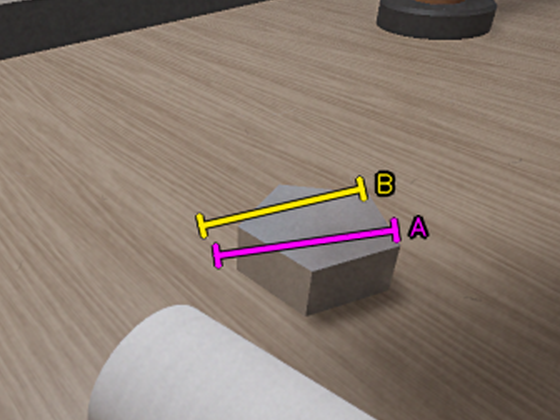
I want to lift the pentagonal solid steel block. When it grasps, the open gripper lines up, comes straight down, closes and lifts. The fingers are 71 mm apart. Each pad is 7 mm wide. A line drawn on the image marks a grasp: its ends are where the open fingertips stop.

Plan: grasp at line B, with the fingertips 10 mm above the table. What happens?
A finger catches its edge, and pushes it aside.
